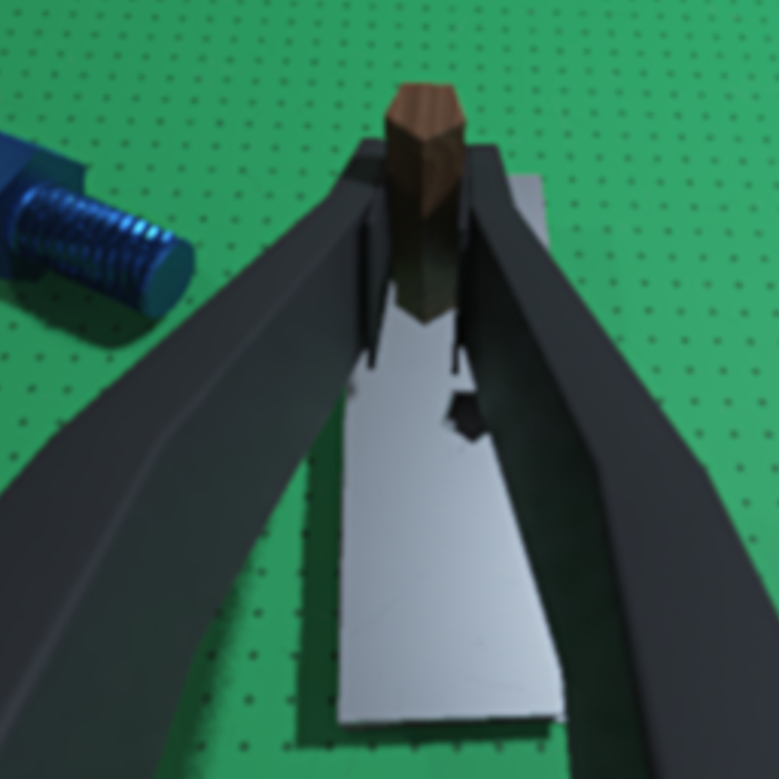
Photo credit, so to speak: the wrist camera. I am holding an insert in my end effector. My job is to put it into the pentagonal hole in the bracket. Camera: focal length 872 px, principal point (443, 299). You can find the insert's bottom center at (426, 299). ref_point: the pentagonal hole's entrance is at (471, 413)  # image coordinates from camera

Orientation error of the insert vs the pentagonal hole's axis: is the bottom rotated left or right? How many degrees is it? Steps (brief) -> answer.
Bottom at (426, 299)
50 mm back along its center line: (425, 112)
If it were straight, that would be at (435, 118)
The difference has a component of 11.1 px left
At about 7.2 px/mm, that's 11.1 / 7.2 = 1.5 mm
Its top leans asin(1.5 / 50) = 2° that way, so its bottom points right
Final answer: Right, 2°
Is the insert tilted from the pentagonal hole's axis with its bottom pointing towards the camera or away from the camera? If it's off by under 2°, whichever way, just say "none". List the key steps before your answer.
If it were straight, the insert would be seen about 30° from end-on
It's seen about 31° from end-on
Its top leans 31 - 30 = 1° away from the camera, so its bottom points towards the camera
Final answer: none
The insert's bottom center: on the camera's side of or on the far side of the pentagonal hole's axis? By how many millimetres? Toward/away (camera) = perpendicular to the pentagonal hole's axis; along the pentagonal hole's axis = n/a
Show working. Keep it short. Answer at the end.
Bottom at (426, 299), pentagonal hole at (471, 413)
Gap along the axis ≈ 29.6 mm
Pushed straight in, it lands at (422, 367)
Its miss has a component of 40.2 px away from the camera
Scale that way ≈ 4.27 px/mm
Offset = 40.2 / 4.27 = 9.4 mm
Final answer: Far side, 9.4 mm
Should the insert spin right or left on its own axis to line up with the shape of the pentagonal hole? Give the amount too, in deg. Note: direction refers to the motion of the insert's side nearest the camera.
Right, 5°
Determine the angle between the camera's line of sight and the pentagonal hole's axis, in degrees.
23°
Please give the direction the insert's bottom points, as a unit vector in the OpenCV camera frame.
[-0.02, 0.52, 0.85]
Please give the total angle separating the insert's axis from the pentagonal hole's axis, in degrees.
2°
